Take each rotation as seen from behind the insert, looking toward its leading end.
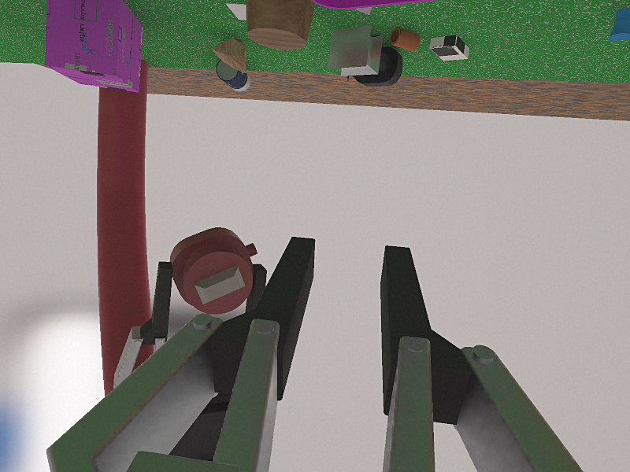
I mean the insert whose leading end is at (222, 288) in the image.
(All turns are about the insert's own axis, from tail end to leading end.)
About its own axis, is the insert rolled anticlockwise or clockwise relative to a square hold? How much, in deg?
26° clockwise

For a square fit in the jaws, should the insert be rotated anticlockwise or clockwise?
Anticlockwise
